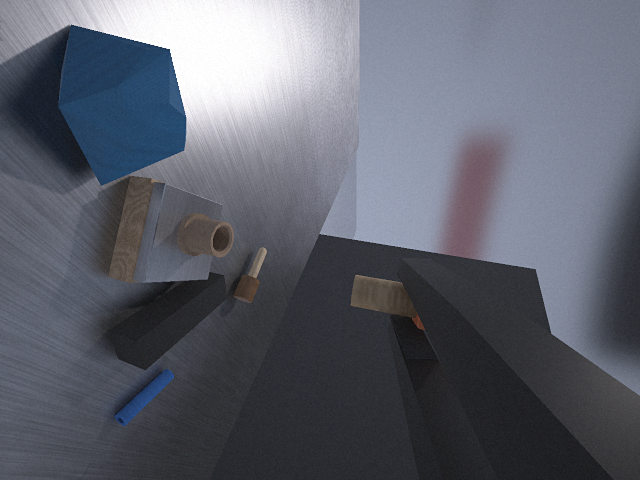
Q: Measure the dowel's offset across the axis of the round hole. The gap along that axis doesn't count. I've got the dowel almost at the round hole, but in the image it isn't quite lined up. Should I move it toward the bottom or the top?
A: top
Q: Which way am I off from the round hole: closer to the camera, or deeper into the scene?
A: Closer to the camera.
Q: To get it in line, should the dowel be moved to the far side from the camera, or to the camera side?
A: To the far side from the camera, 10 mm.
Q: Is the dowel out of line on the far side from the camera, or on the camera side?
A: On the camera side, 10 mm.
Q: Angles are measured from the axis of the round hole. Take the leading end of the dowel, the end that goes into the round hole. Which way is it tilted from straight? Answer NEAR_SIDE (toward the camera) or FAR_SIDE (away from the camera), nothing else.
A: NEAR_SIDE
